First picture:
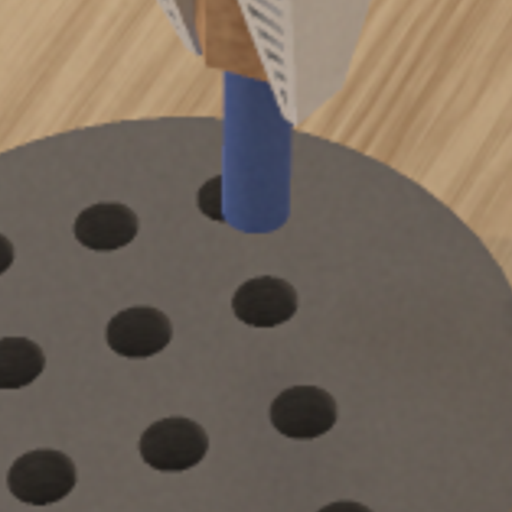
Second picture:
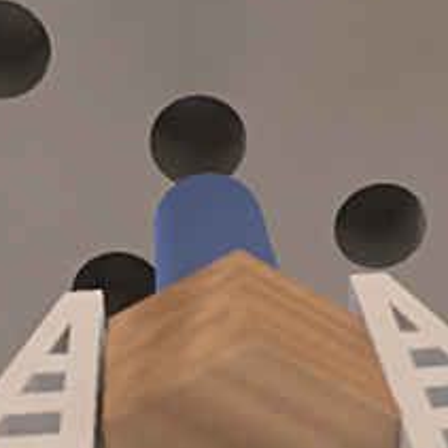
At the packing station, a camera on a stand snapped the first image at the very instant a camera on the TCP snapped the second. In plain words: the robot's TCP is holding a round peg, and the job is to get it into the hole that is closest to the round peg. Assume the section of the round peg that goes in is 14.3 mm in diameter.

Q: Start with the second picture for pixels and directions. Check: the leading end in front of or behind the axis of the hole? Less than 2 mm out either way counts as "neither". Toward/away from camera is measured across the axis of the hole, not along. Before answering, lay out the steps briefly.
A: The second picture: leading end at [208, 224], hole at [198, 142]
The first picture: leading end at [256, 212], hole at [265, 301]
Let g be the gap along the axis, d the offset away from the second picture's camera, and s the offset to the right in the second picture
s ≈ 0.0 mm
In the second picture it looks 10.8 mm out along the axis: 0.36 g + 0.93 d = 10.8
In the first picture it looks 19.0 mm out along the axis: 0.64 g - 0.53 d - 0.55 s = 19.0
Solving: g = 29.8 mm, d = 0.1 mm
So: neither
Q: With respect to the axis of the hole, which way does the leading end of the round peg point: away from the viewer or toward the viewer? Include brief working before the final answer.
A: Leading end at [208, 224]
50 mm back along its center line: [235, 389]
If it were straight, that would be at [235, 438]
The difference has a component of 47.0 px toward the viewer
At about 8.76 px/mm, that's 47.0 / 8.76 = 5.4 mm
Its rear end leans asin(5.4 / 50) = 6° that way, so its leading end points away from the viewer
So: Away
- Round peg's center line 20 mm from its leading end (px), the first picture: [257, 143]
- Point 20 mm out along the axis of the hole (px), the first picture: [259, 242]
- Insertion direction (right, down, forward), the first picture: [0.02, 0.62, 0.78]
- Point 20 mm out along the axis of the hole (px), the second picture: [205, 194]
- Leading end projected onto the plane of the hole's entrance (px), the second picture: [198, 142]
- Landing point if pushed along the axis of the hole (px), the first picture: [264, 301]
